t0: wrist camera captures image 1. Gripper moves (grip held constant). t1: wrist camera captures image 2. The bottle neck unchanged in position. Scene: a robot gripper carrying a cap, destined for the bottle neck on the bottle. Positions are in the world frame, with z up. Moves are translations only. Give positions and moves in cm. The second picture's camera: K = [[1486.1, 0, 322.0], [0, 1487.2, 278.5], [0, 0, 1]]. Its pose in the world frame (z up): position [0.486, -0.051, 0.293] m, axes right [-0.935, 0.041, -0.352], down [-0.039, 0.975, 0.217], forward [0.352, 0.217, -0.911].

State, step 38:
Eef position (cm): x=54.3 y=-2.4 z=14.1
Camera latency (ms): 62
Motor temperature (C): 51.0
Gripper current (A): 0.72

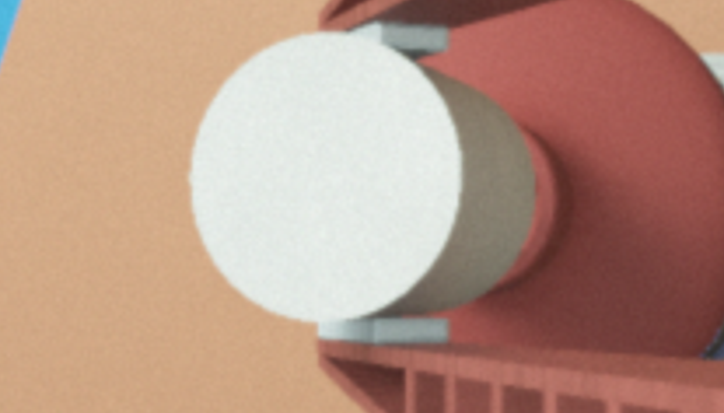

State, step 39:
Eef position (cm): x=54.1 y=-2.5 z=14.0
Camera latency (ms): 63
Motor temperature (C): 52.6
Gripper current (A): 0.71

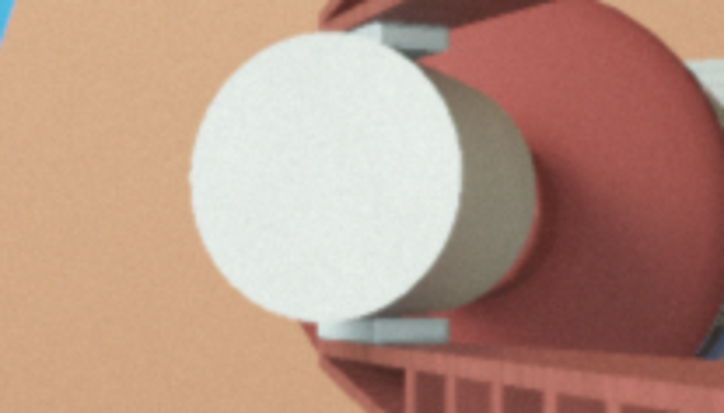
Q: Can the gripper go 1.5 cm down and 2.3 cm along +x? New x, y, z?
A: x=56.4 y=-2.5 z=12.5
